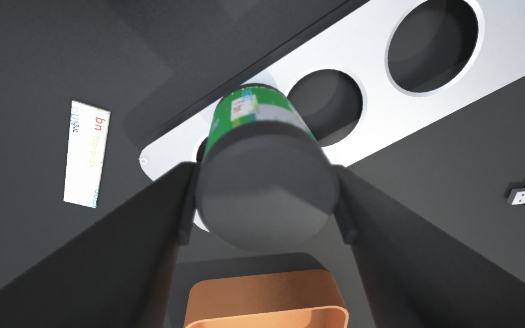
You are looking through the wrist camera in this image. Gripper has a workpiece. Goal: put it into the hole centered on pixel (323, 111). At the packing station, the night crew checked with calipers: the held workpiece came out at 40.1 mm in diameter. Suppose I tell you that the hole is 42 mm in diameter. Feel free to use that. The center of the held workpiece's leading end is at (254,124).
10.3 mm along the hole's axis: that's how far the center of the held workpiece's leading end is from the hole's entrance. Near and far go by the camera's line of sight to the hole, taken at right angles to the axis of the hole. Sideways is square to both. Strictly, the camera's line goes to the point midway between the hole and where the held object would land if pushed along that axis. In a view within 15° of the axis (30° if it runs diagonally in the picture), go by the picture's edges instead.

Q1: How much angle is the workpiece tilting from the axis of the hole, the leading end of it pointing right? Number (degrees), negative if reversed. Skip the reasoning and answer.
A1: -2.5
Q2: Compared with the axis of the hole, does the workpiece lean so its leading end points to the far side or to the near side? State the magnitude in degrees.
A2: 2.3° to the near side
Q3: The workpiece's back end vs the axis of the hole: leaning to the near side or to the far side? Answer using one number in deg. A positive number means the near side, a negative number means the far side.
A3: -2.3
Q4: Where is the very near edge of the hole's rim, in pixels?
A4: (310,73)
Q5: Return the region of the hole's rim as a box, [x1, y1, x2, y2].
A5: [283, 69, 363, 147]
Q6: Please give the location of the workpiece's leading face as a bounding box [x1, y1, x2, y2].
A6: [217, 86, 290, 156]
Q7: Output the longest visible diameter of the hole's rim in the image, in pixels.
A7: 84
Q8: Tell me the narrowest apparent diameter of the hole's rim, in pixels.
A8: 74
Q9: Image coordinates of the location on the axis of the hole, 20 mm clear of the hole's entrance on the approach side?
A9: (334,124)
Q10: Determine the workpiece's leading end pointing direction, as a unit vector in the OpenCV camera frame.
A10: [-0.09, -0.49, 0.87]
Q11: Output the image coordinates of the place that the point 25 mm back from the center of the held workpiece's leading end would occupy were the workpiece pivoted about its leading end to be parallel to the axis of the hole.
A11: (255,145)
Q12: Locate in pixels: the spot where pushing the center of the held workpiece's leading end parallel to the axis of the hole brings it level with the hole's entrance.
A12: (254,117)
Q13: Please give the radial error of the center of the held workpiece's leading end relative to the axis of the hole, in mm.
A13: 36.3
